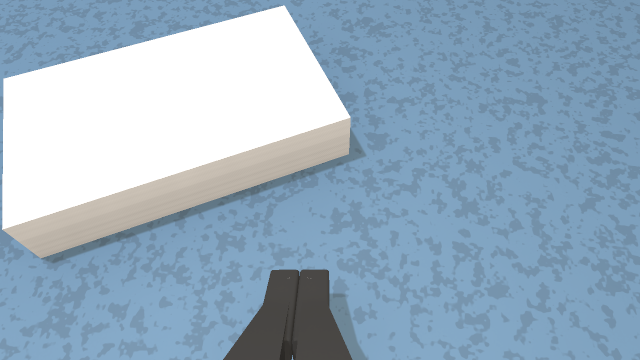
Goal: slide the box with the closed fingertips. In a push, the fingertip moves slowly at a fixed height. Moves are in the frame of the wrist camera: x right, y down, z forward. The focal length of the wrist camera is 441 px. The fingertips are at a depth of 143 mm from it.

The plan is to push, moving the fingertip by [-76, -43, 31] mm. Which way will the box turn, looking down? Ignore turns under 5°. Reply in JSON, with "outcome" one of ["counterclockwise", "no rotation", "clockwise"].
{"outcome": "clockwise"}

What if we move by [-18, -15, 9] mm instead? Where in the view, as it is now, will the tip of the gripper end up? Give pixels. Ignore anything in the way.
[247, 229]
